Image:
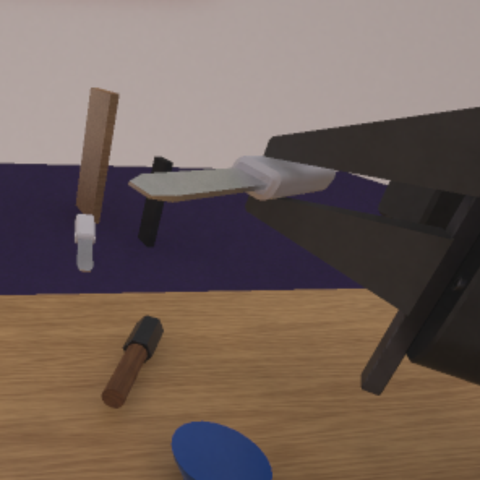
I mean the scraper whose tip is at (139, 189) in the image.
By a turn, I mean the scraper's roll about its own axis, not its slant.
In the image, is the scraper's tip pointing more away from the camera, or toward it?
toward
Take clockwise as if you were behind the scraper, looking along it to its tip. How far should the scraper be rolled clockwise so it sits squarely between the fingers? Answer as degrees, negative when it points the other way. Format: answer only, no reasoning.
14
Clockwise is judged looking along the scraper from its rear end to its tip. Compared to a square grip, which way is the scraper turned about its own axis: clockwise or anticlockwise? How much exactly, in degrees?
14° anticlockwise
